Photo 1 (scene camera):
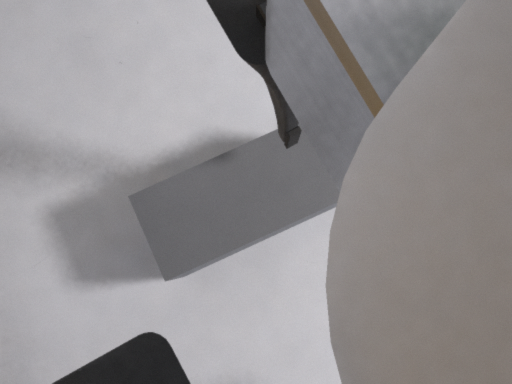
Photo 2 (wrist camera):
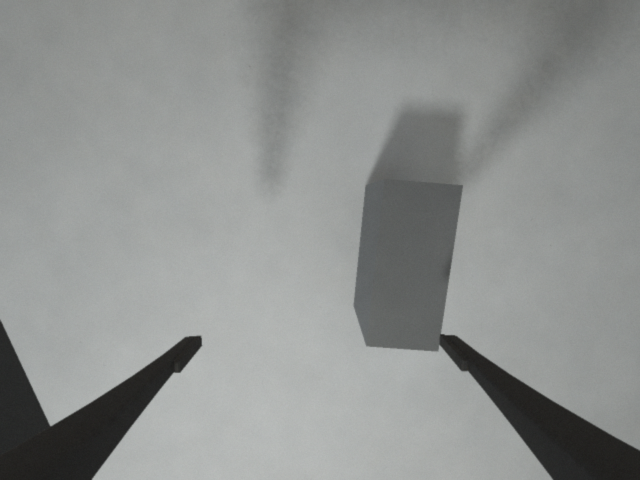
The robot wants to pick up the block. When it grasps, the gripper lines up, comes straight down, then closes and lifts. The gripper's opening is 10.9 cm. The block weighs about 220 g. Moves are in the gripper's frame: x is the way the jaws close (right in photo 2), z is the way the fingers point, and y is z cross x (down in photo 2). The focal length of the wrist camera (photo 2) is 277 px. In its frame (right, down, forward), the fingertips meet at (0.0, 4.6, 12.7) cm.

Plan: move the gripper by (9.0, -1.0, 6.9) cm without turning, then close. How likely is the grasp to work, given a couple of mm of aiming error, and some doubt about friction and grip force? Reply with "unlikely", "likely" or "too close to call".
unlikely
